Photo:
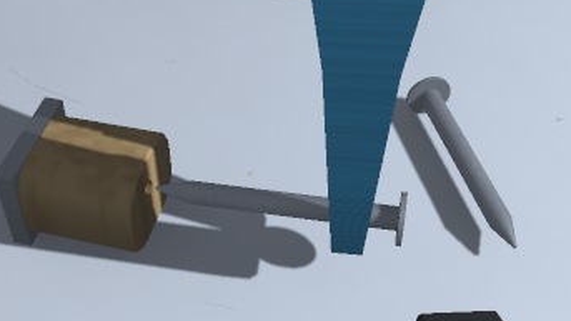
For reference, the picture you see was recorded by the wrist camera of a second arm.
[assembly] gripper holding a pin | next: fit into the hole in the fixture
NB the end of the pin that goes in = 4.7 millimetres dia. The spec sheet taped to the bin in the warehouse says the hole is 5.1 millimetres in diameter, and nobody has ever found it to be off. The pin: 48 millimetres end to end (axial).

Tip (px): x=155, y=187
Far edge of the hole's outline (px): x=151, y=193
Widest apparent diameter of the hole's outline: 25 px
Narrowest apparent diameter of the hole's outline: 7 px

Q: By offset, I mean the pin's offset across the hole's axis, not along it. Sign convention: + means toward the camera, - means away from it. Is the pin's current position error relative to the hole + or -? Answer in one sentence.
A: The error is +.

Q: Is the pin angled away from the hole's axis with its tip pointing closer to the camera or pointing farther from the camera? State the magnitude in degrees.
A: Closer, 3.0 degrees
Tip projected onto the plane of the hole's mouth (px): x=140, y=184
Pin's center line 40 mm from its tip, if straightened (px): x=358, y=225
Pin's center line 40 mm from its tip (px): x=360, y=213
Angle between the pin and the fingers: 90.5 degrees
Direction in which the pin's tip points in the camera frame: [-0.97, -0.12, 0.22]
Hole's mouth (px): x=148, y=192
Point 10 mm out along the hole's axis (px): x=194, y=201

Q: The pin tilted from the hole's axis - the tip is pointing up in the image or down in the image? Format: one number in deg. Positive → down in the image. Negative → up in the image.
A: 3.3

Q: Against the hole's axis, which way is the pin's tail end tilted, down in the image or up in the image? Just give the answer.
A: Up
